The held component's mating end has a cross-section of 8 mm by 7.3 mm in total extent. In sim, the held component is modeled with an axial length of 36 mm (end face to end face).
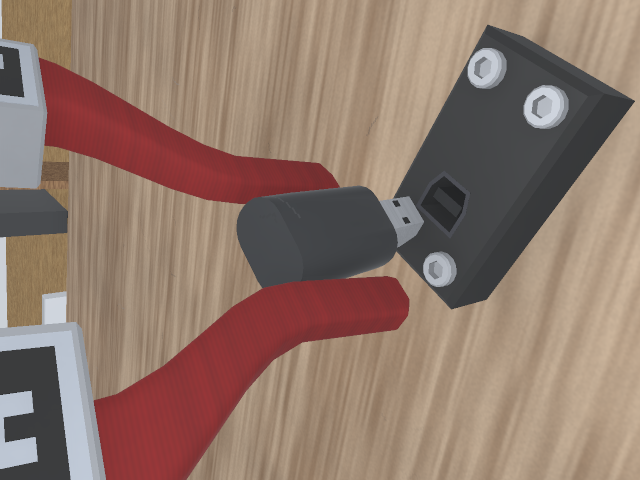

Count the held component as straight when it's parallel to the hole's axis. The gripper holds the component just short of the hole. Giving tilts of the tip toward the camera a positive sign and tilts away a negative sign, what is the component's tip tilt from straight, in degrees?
-9°

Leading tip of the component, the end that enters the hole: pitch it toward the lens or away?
Toward the lens

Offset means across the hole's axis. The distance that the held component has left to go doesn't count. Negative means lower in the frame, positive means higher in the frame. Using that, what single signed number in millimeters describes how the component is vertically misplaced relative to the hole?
-2.6 mm

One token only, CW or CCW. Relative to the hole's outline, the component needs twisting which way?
CCW

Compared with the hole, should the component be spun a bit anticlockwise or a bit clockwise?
anticlockwise

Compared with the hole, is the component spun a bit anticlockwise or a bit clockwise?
clockwise

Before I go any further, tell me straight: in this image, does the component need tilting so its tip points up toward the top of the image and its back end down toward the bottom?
No

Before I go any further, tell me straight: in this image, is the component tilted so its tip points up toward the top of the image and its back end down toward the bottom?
Yes

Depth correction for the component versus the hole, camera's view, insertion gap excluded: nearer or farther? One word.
nearer

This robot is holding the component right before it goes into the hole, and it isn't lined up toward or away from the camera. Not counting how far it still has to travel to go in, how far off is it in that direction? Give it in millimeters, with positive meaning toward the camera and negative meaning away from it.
-7.7 mm

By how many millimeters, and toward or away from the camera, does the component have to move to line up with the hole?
7.7 mm toward the camera.
